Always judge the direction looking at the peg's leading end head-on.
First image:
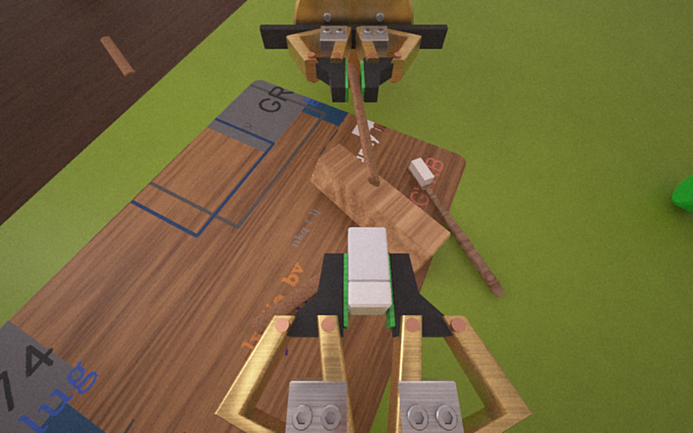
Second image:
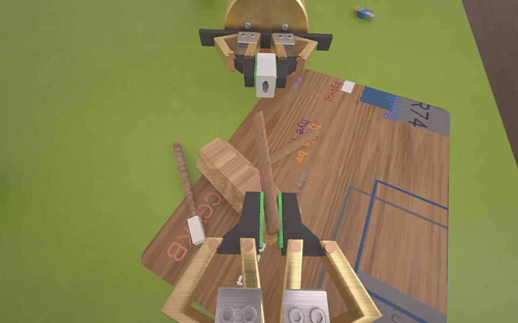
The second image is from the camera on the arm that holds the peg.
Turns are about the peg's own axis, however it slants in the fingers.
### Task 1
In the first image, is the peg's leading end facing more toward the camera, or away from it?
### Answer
Toward

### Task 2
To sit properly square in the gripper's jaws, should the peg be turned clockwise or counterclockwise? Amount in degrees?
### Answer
29° clockwise

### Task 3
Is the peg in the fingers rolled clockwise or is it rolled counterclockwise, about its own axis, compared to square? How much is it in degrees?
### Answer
29° counterclockwise
